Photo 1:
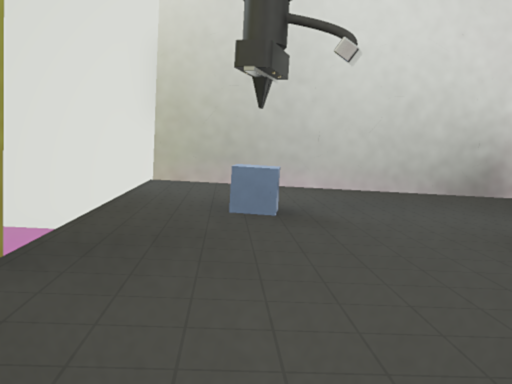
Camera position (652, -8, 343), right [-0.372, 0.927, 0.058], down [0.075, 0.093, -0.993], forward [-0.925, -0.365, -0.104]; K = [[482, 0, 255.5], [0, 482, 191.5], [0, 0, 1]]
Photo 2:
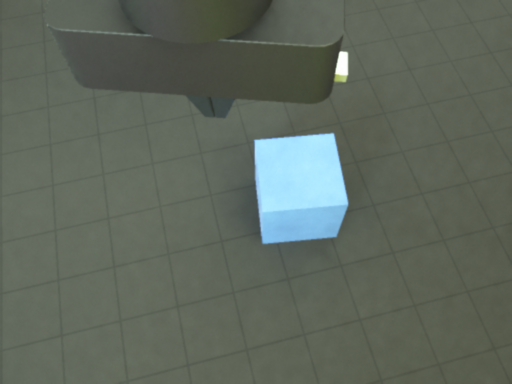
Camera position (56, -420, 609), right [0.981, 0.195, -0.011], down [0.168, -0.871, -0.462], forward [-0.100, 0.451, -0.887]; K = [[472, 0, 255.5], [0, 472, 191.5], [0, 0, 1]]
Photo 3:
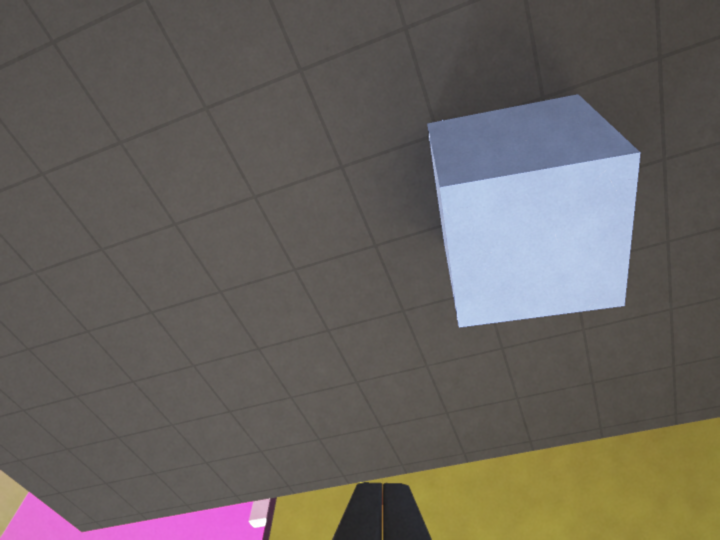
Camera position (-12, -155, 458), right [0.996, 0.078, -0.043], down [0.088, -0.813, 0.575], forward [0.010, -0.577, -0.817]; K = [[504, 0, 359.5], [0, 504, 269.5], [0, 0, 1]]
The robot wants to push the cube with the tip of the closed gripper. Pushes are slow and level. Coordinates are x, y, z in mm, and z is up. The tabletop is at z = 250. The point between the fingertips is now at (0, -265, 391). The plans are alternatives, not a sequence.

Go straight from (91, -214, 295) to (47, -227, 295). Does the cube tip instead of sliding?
No

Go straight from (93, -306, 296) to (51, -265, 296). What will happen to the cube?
It slides, and turns clockwise by about 15° (seen from above).
